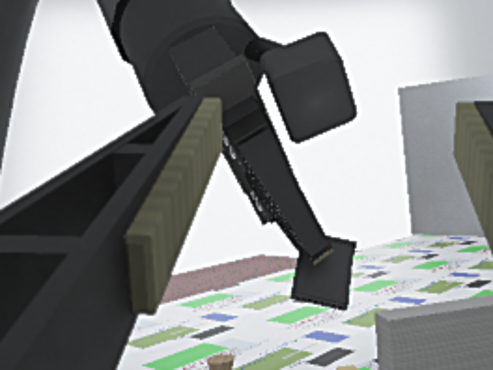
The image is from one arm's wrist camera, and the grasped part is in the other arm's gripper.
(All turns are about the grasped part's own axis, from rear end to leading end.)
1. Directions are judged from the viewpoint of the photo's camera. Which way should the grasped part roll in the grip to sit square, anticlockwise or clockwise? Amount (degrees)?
23° anticlockwise
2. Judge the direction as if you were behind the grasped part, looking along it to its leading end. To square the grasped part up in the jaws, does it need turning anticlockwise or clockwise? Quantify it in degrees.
23° clockwise
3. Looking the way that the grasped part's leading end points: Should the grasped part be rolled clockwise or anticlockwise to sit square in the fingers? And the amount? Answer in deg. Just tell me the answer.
23° clockwise
